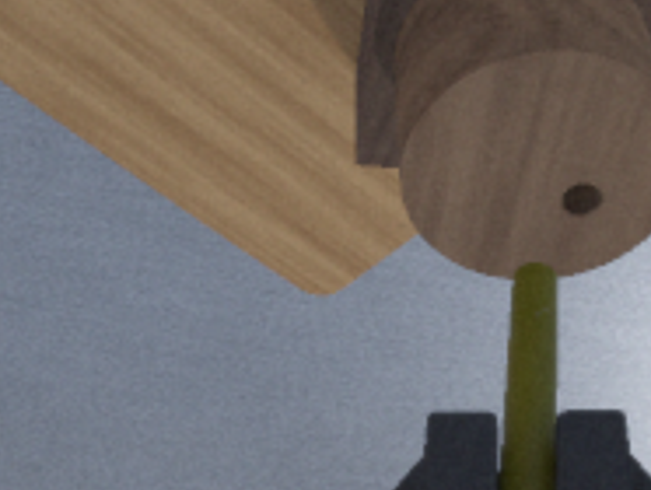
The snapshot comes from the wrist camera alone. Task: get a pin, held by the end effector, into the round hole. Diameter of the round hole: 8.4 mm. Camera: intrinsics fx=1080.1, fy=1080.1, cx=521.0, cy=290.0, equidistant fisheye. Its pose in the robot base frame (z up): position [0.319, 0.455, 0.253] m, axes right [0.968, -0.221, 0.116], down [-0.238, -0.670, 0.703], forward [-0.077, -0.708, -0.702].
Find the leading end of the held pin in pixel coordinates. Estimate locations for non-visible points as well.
(535, 277)
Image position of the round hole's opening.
(581, 200)
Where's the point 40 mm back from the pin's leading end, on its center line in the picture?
(529, 442)
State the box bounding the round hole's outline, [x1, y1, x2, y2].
[561, 184, 601, 215]
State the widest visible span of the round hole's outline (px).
40 px
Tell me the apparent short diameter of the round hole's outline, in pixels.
30 px
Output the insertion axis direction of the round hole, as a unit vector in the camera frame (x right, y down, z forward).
[-0.12, -0.70, 0.70]
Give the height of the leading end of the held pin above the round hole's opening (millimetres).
35.8 mm
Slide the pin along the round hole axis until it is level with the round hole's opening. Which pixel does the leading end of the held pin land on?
(512, 151)
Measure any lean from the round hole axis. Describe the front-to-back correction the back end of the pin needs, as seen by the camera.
Leaning away from the camera
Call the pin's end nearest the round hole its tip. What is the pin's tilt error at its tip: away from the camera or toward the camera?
The tip is off by 10° away from the camera.
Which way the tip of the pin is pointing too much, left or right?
It points too much to the right.
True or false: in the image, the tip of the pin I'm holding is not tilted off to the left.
True
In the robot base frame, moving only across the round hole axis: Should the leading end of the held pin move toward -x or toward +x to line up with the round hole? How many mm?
+x, 10.8 mm
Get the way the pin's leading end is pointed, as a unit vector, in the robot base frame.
[0.11, -0.17, -0.98]
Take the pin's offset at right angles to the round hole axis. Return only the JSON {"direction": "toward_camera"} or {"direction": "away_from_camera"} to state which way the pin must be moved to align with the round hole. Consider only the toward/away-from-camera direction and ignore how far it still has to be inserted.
{"direction": "away_from_camera"}
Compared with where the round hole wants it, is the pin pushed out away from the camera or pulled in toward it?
Pulled in
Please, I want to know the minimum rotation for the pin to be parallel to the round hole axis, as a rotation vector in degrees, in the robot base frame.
[10, 6, 0]
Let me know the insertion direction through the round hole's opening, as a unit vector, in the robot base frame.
[0.00, 0.00, -1.00]
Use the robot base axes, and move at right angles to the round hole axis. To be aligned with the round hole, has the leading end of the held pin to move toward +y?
no
